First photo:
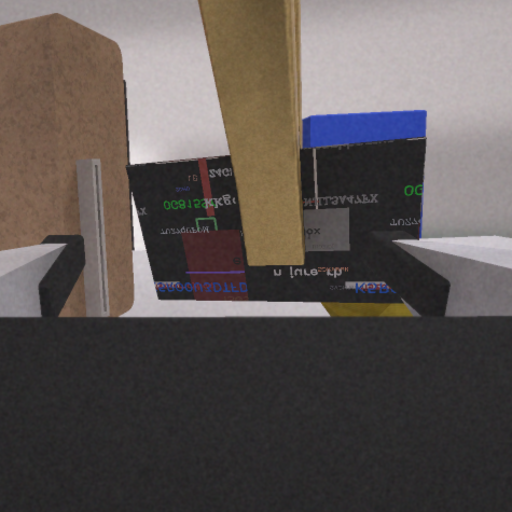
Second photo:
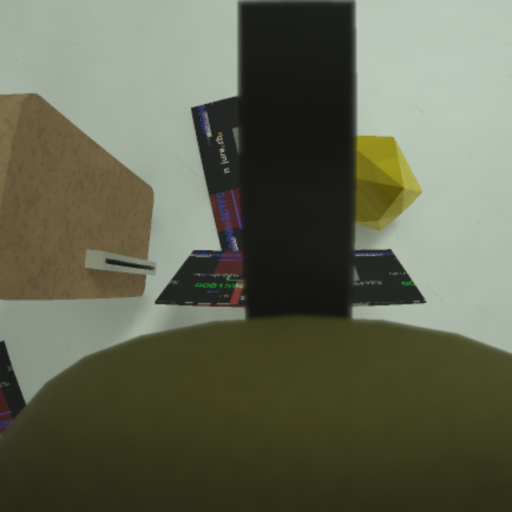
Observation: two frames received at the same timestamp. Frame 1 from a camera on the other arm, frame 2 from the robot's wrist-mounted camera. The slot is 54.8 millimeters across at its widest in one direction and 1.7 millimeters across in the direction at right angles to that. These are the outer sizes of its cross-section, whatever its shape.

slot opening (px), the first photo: (101, 240)
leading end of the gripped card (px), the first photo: (143, 237)
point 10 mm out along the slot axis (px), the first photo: (125, 240)
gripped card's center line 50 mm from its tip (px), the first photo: (290, 232)
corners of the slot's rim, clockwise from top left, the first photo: (95, 166), (97, 166), (106, 309), (104, 310)
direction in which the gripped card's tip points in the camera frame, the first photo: [-0.93, 0.02, 0.36]
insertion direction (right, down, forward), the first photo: [-0.91, -0.02, 0.42]
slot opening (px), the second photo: (134, 265)
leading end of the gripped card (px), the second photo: (176, 273)
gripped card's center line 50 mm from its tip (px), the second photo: (310, 274)
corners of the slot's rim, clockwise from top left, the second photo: (106, 258), (154, 266), (154, 270), (106, 263)
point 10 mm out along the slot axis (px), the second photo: (158, 268)
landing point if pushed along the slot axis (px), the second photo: (132, 268)
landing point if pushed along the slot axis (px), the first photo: (99, 237)

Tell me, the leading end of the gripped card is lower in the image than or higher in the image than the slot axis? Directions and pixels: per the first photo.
higher

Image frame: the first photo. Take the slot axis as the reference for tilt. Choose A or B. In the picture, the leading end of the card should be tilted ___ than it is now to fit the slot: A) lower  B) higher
B

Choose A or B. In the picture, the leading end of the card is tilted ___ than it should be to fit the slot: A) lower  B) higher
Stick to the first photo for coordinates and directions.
A

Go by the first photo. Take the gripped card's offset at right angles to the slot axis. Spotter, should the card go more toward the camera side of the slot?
No

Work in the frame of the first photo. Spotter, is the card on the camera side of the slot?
Yes

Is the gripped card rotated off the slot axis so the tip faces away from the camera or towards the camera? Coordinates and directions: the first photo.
towards

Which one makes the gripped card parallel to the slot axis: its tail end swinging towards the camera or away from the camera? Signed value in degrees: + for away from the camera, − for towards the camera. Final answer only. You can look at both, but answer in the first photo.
-3

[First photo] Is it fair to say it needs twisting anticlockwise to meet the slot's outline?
No

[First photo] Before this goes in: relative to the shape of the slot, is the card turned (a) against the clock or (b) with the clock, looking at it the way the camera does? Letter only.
a

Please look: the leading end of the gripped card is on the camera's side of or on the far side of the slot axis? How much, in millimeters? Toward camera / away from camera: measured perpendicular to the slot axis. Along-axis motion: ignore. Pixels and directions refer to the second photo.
camera's side, 1 mm

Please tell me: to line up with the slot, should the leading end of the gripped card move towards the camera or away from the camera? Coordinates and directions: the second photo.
away
